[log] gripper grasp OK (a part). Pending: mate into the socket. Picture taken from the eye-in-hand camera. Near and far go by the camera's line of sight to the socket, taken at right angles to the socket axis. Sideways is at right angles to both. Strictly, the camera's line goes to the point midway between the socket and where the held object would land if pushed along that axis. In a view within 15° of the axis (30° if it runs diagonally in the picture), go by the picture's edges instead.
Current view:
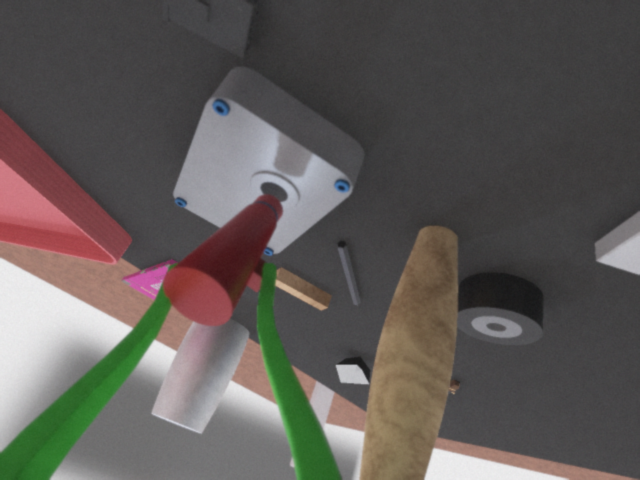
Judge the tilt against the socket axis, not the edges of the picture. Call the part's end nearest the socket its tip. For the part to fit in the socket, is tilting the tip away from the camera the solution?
No
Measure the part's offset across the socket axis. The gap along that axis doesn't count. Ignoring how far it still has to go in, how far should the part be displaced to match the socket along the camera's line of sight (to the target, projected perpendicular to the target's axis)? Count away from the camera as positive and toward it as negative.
+3.2 mm
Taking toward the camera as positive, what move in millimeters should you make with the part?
-3.2 mm
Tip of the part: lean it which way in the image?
Left
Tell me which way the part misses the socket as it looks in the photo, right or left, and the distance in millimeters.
Right, 1.1 millimeters
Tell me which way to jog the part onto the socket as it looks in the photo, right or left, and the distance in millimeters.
Left, 1.1 millimeters
